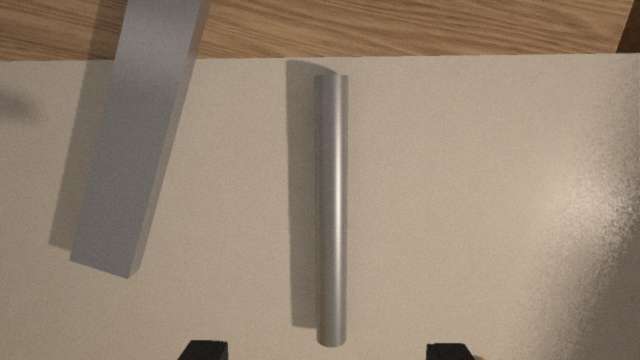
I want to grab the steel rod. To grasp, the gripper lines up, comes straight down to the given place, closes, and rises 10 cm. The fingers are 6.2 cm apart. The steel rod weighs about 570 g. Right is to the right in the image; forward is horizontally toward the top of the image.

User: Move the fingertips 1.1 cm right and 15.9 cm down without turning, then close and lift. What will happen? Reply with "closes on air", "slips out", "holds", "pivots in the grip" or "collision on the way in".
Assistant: holds
